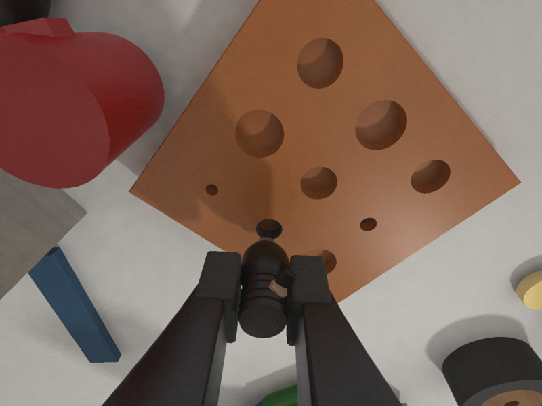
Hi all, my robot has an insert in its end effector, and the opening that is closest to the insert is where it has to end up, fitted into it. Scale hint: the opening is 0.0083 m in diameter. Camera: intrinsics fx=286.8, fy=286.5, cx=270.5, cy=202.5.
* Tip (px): (265, 246)
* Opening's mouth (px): (269, 229)
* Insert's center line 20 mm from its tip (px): (264, 287)
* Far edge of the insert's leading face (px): (265, 255)
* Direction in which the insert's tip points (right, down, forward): [0.01, -0.44, 0.90]
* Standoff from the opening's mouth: 5 mm
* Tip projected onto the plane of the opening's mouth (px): (266, 236)
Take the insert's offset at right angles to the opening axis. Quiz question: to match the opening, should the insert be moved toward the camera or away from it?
Toward it
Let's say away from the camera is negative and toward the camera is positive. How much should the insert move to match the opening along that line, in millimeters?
+3 mm
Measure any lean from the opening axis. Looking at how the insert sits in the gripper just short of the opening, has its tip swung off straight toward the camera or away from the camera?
Its tip has swung 6° away from the camera.
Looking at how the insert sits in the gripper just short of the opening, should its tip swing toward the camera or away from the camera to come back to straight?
Its tip should swing 6° toward the camera.
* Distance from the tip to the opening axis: 3 mm
